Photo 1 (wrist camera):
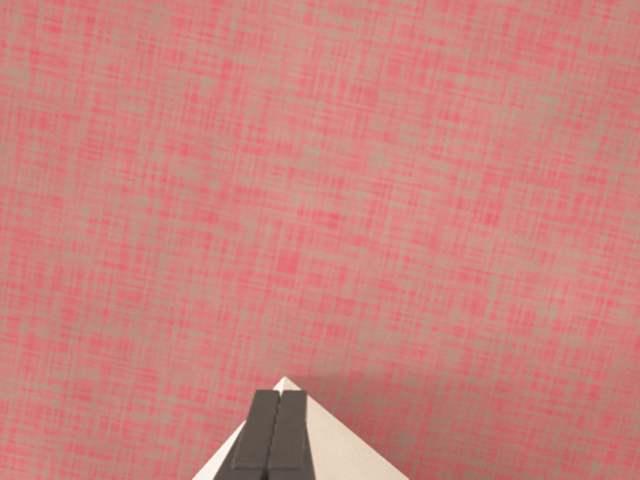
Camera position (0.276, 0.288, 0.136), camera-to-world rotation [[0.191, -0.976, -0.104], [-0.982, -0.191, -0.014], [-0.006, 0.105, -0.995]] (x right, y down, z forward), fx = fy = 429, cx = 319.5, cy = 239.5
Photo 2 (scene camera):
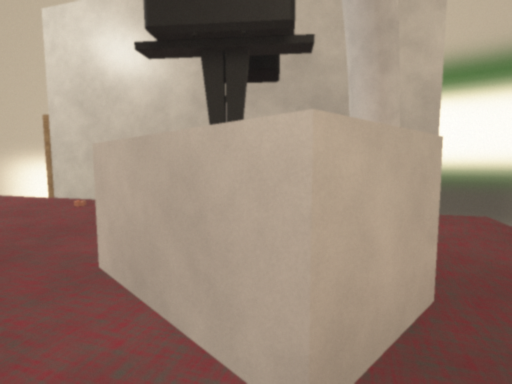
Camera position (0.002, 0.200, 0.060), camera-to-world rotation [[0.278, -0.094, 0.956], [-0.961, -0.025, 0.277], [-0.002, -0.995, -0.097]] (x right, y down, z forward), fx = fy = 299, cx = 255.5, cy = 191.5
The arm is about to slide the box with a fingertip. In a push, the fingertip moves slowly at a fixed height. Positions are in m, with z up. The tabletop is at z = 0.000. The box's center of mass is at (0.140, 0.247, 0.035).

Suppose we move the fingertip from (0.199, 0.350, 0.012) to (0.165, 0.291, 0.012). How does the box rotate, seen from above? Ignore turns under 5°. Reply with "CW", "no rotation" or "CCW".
no rotation
